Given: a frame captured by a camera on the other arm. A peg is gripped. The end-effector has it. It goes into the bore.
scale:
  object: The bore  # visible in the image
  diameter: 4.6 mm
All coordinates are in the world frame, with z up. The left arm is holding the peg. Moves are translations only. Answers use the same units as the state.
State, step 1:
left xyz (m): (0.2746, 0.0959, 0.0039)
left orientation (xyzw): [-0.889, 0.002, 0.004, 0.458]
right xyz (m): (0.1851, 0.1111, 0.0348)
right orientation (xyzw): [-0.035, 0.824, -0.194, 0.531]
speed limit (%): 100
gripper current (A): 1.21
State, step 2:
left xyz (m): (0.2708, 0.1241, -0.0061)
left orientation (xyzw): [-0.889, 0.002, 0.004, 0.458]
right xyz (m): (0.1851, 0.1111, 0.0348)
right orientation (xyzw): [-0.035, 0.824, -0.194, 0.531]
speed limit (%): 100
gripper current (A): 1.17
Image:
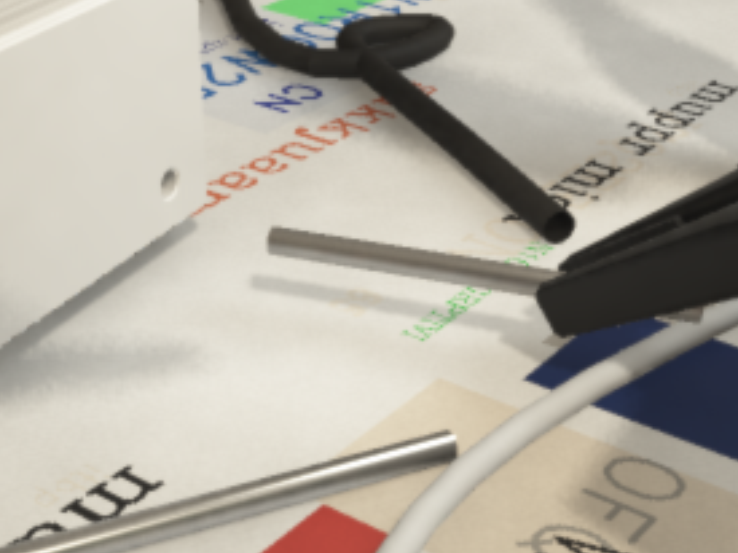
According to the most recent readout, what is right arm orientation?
[-0.035, 0.824, -0.194, 0.531]
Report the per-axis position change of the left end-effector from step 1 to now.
(-0.0038, 0.0282, -0.0100)
